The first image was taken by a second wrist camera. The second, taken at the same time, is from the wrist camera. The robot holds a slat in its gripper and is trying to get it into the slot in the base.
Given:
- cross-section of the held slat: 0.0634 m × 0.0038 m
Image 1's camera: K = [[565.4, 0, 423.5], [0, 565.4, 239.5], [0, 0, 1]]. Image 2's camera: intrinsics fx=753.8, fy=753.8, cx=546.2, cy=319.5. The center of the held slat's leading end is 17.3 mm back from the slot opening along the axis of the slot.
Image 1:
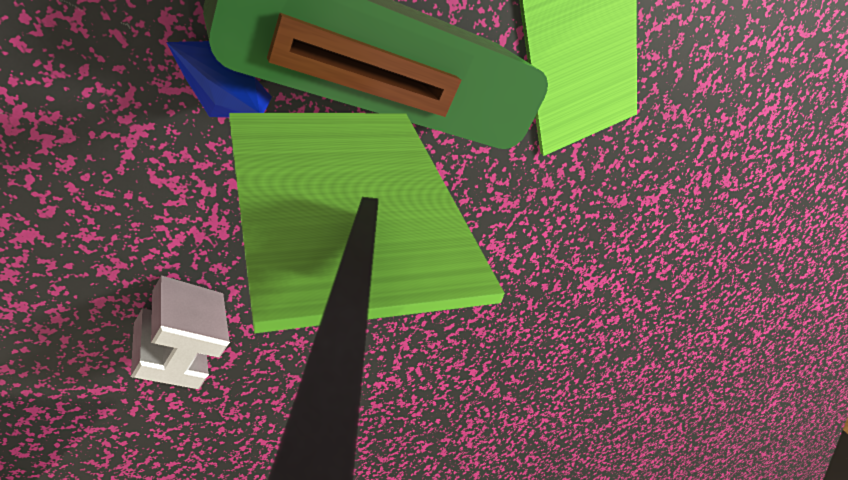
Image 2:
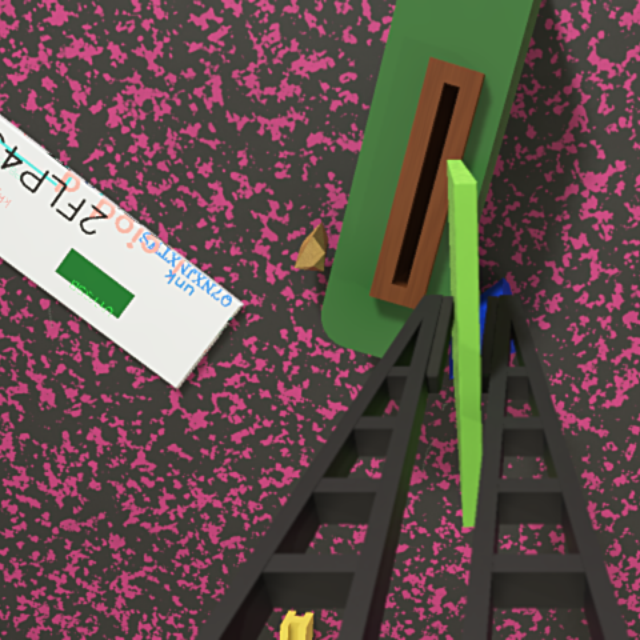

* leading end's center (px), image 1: (321, 117)
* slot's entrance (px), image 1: (372, 71)
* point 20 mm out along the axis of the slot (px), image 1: (387, 89)
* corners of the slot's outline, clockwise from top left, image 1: (293, 38), (444, 89), (439, 100), (289, 51)
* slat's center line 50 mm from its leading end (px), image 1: (350, 201)
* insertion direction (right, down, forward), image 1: [-0.35, -0.55, 0.76]
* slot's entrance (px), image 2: (424, 188)
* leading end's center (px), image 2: (456, 269)
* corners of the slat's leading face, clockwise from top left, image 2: (447, 160), (460, 160), (465, 370), (453, 371)
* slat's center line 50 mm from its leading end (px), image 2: (461, 307)
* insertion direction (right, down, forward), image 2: [0.00, -0.21, 0.98]
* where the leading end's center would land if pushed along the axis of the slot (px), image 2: (463, 261)
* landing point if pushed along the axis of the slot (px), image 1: (312, 100)
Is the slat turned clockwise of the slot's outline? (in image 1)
No.
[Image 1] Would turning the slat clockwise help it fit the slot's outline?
Yes.
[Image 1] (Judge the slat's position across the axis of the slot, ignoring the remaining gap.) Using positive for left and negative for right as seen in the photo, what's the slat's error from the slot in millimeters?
+24 mm
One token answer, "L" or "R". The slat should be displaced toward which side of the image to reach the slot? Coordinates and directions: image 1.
R
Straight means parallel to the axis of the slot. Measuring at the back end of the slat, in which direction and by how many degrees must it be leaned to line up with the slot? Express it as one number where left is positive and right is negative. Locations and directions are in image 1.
-3°
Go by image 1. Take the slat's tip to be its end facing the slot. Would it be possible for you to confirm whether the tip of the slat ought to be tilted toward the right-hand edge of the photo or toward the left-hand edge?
It ought to be tilted toward the left-hand edge.
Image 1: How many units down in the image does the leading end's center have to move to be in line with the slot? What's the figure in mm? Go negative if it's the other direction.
-8
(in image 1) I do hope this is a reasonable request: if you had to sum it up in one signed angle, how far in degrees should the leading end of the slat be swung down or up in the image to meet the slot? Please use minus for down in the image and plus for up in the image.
-8°
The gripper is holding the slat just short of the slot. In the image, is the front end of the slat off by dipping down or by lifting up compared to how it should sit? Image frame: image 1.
up
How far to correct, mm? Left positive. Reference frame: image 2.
11 mm
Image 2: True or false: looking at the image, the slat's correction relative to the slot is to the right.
False
